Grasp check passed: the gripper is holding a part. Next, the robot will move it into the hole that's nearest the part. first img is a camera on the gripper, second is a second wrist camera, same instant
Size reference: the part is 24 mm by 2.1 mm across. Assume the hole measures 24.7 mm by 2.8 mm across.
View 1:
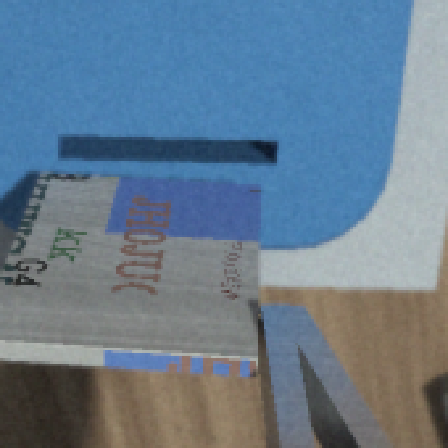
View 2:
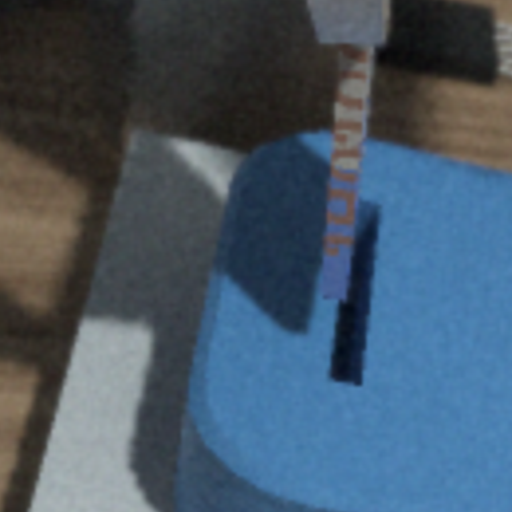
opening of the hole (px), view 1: [167, 150]
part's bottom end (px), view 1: [150, 186]
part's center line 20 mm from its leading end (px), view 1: [130, 284]
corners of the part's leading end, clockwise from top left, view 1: [41, 171], [260, 184], [259, 201], [41, 188]
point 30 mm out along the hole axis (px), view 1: [170, 263]
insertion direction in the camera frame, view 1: [0.00, -0.47, 0.88]
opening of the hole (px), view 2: [356, 287]
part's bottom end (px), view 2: [343, 218]
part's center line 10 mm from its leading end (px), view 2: [352, 115]
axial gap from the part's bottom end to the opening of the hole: 5.6 mm
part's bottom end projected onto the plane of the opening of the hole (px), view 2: [333, 267]
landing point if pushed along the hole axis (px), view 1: [150, 168]
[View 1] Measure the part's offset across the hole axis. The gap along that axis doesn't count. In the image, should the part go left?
No
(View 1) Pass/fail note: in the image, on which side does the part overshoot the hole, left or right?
Left
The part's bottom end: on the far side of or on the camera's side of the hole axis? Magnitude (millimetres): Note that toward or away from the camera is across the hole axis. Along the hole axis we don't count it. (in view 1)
2.2 mm to the far side
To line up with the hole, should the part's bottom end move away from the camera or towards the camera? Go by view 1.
towards
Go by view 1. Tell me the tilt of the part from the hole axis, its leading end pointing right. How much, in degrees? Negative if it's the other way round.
5
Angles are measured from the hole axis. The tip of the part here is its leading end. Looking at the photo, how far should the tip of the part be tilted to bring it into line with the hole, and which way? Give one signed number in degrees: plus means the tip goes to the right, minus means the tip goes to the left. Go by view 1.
-5°
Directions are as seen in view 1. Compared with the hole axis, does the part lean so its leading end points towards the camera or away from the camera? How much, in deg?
6° towards
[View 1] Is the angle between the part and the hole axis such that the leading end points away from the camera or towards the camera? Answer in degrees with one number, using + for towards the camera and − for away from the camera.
6
